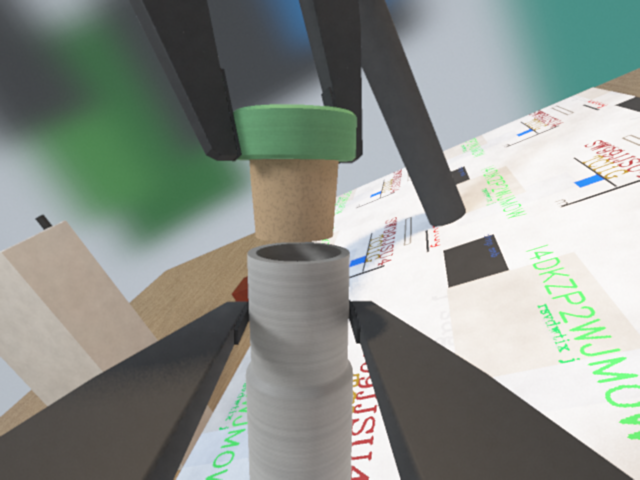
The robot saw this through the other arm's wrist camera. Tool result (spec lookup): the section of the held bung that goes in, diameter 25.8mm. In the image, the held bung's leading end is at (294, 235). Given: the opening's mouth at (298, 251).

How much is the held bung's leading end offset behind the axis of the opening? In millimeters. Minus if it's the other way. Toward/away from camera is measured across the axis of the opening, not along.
1.7
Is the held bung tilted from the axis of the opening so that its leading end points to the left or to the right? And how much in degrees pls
0.3° left
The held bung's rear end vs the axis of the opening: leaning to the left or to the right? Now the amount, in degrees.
0.3° right
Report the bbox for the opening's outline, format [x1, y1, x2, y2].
[255, 243, 341, 261]
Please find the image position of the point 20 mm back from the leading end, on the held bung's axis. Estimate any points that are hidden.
(294, 169)
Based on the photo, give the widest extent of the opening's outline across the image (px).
86
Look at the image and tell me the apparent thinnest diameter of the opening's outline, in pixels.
18
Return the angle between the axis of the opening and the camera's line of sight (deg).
77.6
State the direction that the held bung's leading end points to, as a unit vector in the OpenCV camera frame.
[-0.01, 0.98, 0.18]
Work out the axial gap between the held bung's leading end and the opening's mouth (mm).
4.7
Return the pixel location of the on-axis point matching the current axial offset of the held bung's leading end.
(298, 236)
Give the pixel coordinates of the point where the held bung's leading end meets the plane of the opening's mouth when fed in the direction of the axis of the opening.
(294, 250)
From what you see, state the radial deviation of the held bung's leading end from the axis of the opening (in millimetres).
2.1
